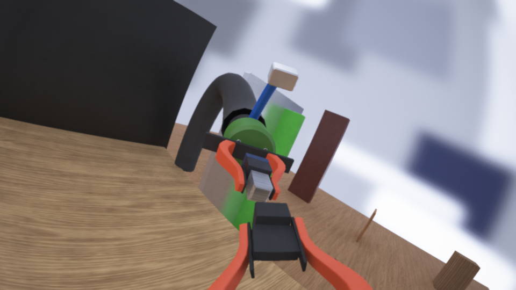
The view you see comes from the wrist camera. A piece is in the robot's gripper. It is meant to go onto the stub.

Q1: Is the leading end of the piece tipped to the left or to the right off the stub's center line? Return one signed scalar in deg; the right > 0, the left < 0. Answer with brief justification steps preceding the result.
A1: Leading end at [269, 215]
30 mm back along its center line: [275, 247]
If it were straight, that would be at [278, 247]
The difference has a component of 3.3 px to the left
At about 1.79 px/mm, that's 3.3 / 1.79 = 1.8 mm
Its back end leans asin(1.8 / 30) = 3° that way, so its leading end points to the right
So: 3

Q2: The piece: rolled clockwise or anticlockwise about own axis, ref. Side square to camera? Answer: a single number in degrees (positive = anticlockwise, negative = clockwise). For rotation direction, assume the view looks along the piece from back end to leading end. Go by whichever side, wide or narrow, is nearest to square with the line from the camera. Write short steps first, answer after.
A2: Across its leading end, its midline runs from [253, 214] to [284, 215]
Square to the camera, that would run from [253, 217] to [284, 212]
So it's rolled about 16° clockwise
So: -16

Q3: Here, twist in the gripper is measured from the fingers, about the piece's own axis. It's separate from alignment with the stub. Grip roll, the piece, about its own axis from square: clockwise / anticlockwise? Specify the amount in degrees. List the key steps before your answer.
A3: Across its leading end, its midline runs from [253, 214] to [284, 215]
Square in the fingers, that would run from [253, 216] to [284, 213]
So it's rolled about 12° clockwise
So: clockwise, 12 degrees

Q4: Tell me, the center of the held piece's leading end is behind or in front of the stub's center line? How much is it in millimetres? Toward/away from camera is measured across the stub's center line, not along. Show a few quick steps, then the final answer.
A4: Leading end at [269, 215], stub at [260, 195]
Gap along the axis ≈ 21.6 mm
Pushed straight on, it lands at [264, 197]
Its miss has a component of 3.0 px away from the viewer
Scale that way ≈ 1.04 px/mm
Offset = 3.0 / 1.04 = 2.9 mm
So: behind, 2.9 mm

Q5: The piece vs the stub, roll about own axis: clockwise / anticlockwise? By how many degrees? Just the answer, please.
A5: anticlockwise, 14 degrees

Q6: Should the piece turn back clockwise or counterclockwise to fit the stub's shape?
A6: clockwise

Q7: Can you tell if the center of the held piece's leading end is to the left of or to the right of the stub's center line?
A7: right
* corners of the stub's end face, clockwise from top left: [255, 187], [270, 190], [264, 202], [250, 199]
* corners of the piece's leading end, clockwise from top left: [255, 201], [287, 202], [281, 226], [251, 225]
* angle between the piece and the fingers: 6 degrees
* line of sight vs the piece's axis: 39 degrees
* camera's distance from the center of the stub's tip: 15.0 cm
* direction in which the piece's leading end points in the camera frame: [-0.06, -0.30, 0.95]
